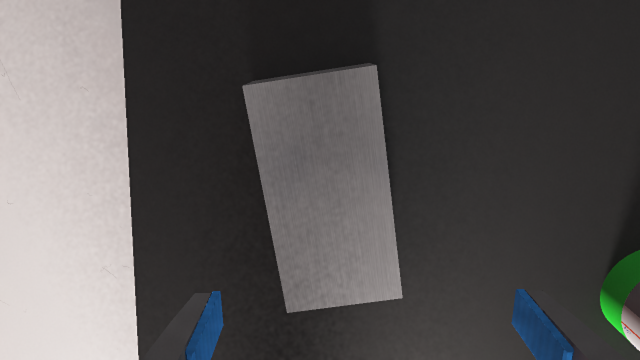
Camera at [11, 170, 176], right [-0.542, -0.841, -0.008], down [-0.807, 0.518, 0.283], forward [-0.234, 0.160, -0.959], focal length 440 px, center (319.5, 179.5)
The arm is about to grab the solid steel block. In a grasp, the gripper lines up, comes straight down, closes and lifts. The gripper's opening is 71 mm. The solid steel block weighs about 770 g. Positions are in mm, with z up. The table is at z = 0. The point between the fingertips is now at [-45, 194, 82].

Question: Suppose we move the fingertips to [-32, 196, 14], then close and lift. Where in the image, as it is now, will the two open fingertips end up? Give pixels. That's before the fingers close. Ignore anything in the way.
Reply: [234, 188] and [419, 187]

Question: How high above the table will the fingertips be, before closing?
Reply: 14 mm

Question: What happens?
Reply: It's held firmly, and lifts cleanly.
